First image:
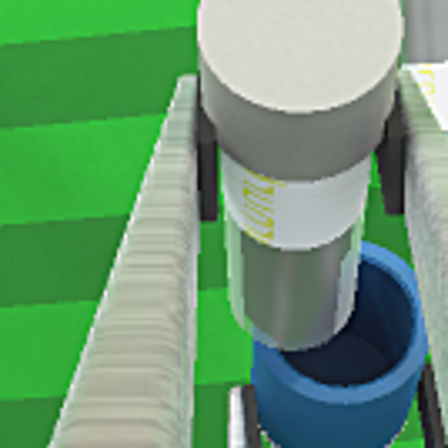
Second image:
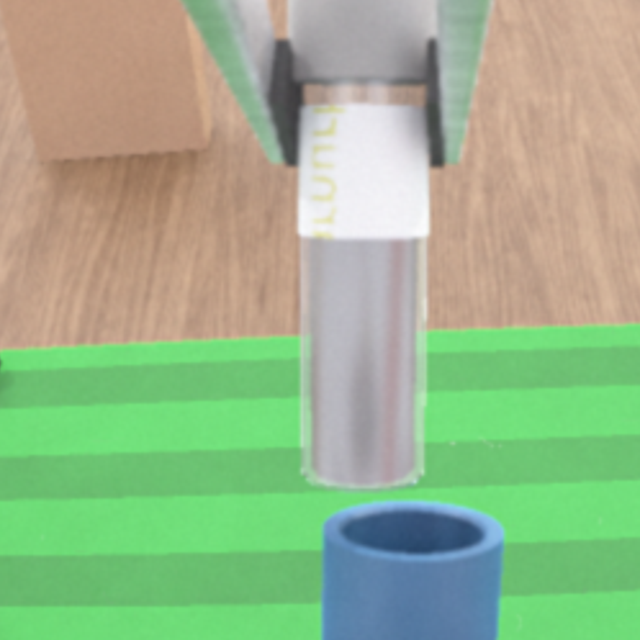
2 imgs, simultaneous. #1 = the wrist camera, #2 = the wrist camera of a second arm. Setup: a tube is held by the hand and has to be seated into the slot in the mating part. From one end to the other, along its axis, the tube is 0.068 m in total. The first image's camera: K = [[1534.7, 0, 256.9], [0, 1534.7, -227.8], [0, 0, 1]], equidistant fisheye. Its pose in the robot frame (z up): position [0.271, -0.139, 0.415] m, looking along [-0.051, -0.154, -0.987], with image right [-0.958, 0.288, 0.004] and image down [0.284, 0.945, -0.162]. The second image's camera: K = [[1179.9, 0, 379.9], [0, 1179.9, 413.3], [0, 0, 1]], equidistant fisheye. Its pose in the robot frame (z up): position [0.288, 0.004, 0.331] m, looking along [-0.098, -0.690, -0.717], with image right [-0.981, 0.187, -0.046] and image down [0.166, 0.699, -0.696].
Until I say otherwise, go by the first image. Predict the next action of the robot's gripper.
Move the tube 7.3 mm to the right. Then slide it straight in.
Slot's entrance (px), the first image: (343, 319)
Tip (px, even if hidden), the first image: (291, 296)
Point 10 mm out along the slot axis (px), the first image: (347, 291)
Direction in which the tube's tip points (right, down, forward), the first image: [0.01, 0.68, 0.74]
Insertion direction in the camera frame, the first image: [-0.01, 0.67, 0.74]
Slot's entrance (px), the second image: (413, 528)
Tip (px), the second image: (362, 478)
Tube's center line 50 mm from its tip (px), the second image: (364, 106)
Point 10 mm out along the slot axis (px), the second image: (415, 458)
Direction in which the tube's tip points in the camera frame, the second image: [-0.01, 0.98, 0.22]
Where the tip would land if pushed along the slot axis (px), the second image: (361, 523)
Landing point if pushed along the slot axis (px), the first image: (290, 314)
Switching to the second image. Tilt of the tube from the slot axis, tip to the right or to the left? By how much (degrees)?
Right, 1°
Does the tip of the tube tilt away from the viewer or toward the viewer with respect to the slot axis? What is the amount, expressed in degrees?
Toward, 1°
